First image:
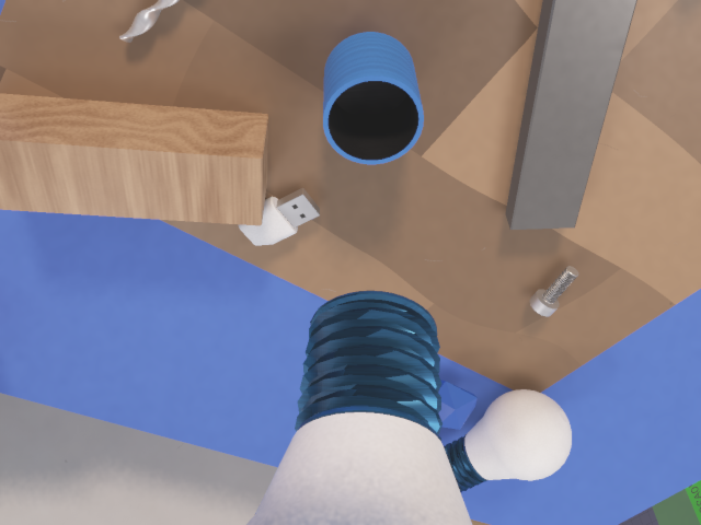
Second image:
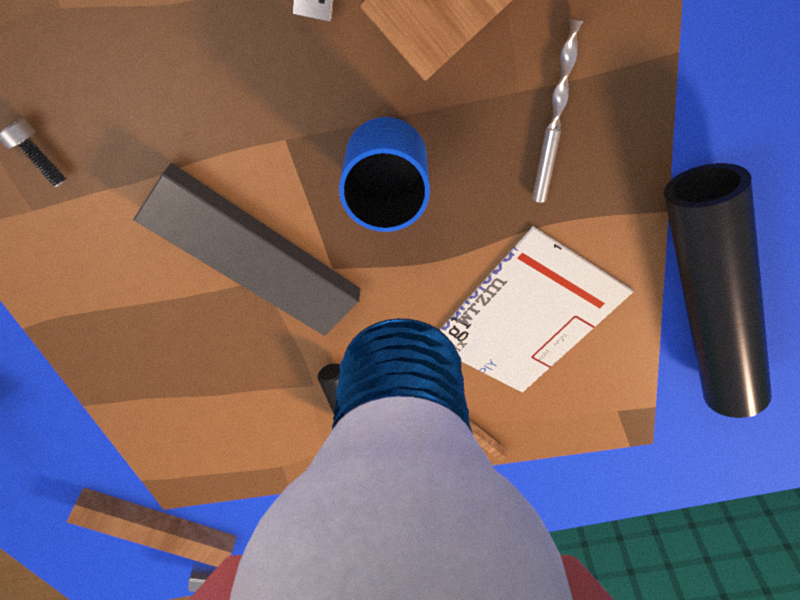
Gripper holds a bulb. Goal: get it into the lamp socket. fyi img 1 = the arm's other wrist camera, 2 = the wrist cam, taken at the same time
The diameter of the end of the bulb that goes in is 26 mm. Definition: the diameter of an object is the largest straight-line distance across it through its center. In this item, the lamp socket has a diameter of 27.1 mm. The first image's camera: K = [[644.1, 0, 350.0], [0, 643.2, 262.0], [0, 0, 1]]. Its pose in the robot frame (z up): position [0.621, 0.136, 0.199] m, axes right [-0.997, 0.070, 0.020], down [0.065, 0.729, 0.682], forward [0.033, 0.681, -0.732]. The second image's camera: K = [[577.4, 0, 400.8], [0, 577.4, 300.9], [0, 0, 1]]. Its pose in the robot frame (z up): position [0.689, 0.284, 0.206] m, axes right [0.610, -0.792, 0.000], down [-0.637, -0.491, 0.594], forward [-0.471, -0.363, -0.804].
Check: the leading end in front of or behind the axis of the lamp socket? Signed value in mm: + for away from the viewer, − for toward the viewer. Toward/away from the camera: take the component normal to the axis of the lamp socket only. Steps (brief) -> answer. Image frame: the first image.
The first image: leading end at (373, 328), lamp socket at (373, 122)
The second image: leading end at (401, 366), lamp socket at (384, 192)
Let g be the gap along the axis, d the offset away from the first image's camera, and s the offset to the right in the first image
s ≈ -3.6 mm
In the first image it looks 39.8 mm out along the axis: 0.51 g + 0.86 d + 0.02 s = 39.8
In the second image it looks 36.3 mm out along the axis: 0.43 g - 0.49 d + 0.75 s = 36.3
Solving: g = 85.6 mm, d = -4.4 mm
Answer: -4.4
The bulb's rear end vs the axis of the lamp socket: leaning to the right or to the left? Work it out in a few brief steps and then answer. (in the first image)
Leading end at (373, 328)
30 mm back along its center line: (366, 473)
If it were straight, that would be at (382, 467)
The difference has a component of 16.5 px to the left
At about 6.06 px/mm, that's 16.5 / 6.06 = 2.7 mm
Its rear end leans asin(2.7 / 30) = 5° that way, so its leading end points to the right
Answer: Left
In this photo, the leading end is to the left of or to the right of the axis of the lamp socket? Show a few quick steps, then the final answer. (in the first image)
Leading end at (373, 328), lamp socket at (373, 122)
Gap along the axis ≈ 84.9 mm
Pushed straight in, it lands at (360, 110)
Its miss has a component of 12.1 px to the left
Scale that way ≈ 3.38 px/mm
Offset = 12.1 / 3.38 = 3.6 mm
Answer: Left
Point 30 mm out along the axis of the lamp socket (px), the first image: (378, 181)
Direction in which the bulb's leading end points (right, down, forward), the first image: [0.07, -0.73, 0.68]
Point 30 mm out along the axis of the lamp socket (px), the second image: (382, 237)
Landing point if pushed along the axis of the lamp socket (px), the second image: (401, 191)
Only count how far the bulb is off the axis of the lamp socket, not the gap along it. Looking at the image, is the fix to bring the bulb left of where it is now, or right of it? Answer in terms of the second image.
The fix is to bring it left.
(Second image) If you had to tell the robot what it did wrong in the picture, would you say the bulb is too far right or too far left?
I'd say it's too far right.
